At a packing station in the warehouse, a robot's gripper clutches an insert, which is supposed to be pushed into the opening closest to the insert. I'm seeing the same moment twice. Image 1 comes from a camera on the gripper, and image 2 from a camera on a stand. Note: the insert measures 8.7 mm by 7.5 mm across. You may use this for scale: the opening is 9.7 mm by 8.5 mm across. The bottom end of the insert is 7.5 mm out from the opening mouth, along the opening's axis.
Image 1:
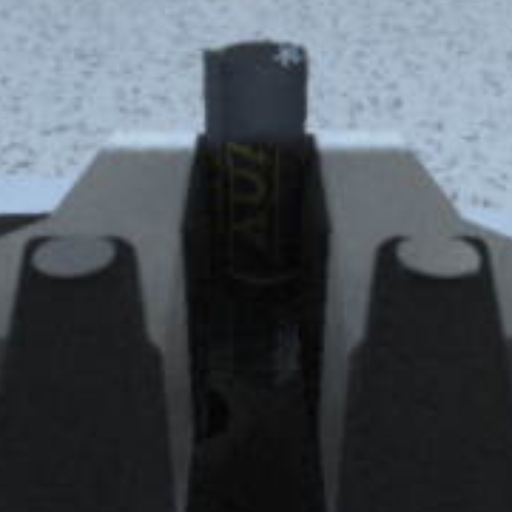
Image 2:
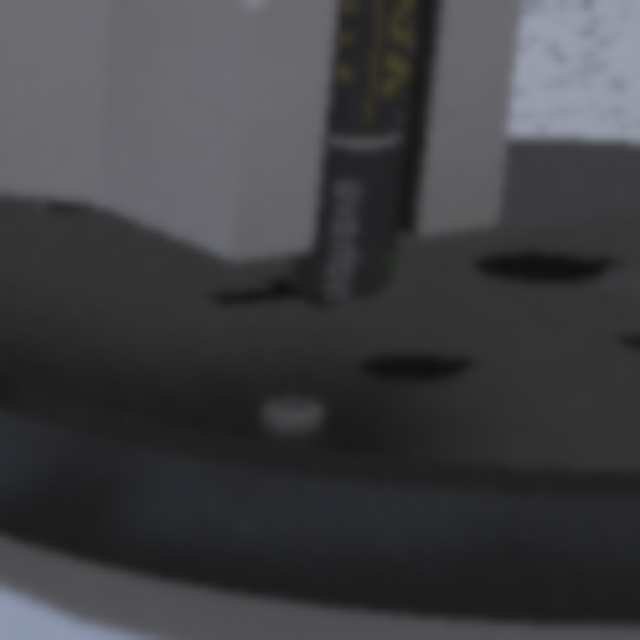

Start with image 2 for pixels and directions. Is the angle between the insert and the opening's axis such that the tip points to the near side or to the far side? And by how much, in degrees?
far side, 3.1°

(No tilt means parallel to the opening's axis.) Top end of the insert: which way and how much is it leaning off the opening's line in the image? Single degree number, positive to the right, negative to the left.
2.7°

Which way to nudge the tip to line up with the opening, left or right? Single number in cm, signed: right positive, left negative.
0.63

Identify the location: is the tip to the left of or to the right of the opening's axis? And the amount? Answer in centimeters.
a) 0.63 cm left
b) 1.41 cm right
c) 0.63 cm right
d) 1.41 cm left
a

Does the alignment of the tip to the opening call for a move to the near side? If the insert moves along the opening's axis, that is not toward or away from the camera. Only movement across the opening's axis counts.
no

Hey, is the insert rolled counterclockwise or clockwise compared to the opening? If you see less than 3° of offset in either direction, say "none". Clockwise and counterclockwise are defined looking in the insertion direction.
counterclockwise
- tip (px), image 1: [261, 363]
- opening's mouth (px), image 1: [191, 410]
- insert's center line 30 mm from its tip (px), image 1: [263, 83]
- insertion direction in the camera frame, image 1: [0.00, 0.82, 0.58]
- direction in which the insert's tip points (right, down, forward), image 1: [0.00, 0.86, 0.52]
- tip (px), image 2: [336, 285]
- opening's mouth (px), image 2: [411, 366]
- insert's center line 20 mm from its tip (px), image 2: [362, 38]
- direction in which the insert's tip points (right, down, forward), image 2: [-0.05, 0.87, 0.49]
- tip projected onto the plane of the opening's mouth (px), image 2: [331, 377]
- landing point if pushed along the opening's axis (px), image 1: [261, 413]

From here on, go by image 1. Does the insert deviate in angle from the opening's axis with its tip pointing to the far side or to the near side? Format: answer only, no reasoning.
near side

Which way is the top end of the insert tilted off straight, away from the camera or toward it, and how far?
Away from the camera, 4.1 degrees
